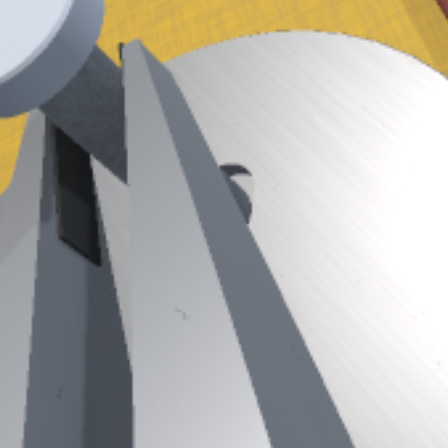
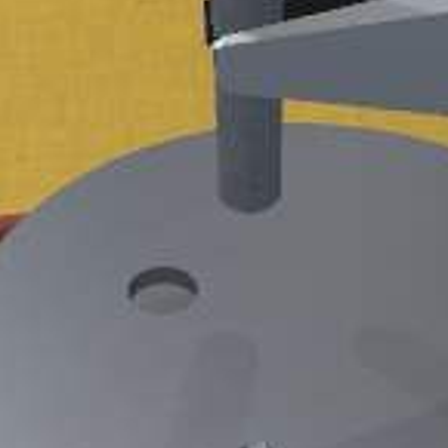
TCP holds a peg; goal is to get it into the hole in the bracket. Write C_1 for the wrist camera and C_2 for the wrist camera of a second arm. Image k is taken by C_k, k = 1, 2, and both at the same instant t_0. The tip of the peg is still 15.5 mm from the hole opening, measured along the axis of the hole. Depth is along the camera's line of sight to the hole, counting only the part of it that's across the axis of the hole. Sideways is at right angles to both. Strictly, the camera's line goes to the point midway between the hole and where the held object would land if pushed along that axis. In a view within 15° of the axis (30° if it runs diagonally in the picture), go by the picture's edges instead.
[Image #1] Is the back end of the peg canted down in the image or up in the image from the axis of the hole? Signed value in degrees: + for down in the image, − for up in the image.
-1

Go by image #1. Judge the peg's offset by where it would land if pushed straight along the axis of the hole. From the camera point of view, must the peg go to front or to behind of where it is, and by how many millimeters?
To behind, 17 mm

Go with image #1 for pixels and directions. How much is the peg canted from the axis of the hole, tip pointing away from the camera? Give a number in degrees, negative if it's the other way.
-1
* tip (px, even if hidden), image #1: [224, 221]
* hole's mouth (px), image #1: [222, 195]
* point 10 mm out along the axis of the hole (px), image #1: [195, 170]
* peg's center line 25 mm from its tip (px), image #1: [139, 143]
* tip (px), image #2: [249, 198]
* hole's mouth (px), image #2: [162, 290]
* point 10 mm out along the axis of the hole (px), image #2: [160, 249]
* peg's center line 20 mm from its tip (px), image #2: [248, 106]
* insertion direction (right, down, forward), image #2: [0.08, 0.74, 0.67]
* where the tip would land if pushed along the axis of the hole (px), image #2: [248, 263]
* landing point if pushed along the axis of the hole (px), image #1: [267, 259]

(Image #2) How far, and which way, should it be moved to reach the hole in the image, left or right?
16 mm left

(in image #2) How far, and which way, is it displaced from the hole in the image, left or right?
16 mm right
